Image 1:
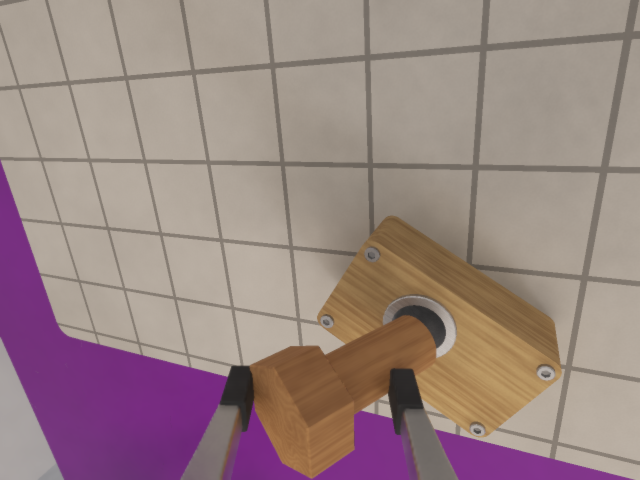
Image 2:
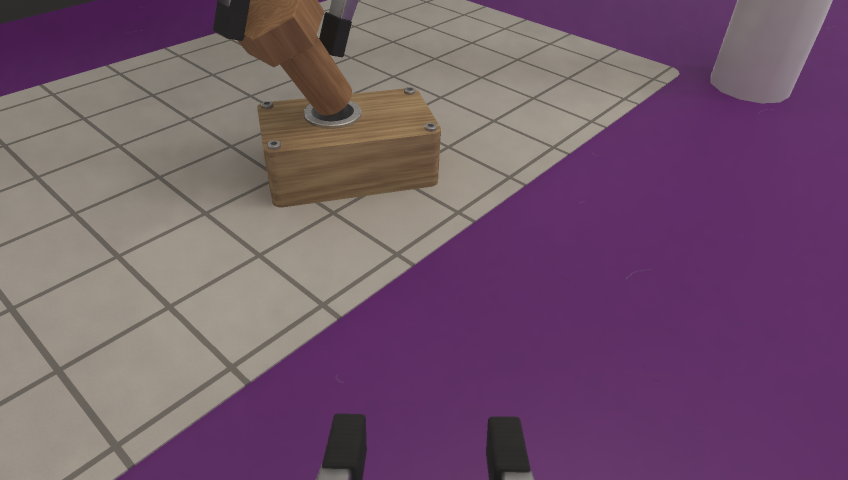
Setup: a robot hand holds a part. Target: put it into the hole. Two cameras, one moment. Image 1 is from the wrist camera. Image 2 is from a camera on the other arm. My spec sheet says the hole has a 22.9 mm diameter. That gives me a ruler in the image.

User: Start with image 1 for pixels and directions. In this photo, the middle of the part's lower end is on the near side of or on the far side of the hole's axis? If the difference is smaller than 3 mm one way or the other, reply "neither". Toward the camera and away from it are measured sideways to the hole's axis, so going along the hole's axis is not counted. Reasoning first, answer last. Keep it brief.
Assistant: Image 1: tip at x=414, y=341, hole at x=418, y=329
Image 2: tip at x=332, y=97, hole at x=332, y=110
Let g be the gap along the axis, d the offset away from image 1's camera, and s the offset to the right in image 1
s ≈ 0.3 mm
In image 1 it looks 5.3 mm out along the axis: 0.57 g + 0.82 d = 5.3
In image 2 it looks 6.7 mm out along the axis: 0.88 g - 0.43 d + 0.19 s = 6.7
Solving: g = 8.0 mm, d = 0.9 mm
Answer: neither

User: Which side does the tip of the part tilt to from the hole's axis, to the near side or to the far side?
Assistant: Near side
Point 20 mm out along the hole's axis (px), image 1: x=407, y=357
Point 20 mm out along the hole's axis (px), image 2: x=329, y=75
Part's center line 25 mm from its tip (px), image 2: x=309, y=65
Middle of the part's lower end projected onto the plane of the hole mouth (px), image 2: x=333, y=111
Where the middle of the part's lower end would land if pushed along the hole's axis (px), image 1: x=418, y=330

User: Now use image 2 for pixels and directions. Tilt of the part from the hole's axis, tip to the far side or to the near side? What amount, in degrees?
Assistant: 20° to the far side

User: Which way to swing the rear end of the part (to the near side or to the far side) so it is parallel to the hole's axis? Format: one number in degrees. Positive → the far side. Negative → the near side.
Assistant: 20
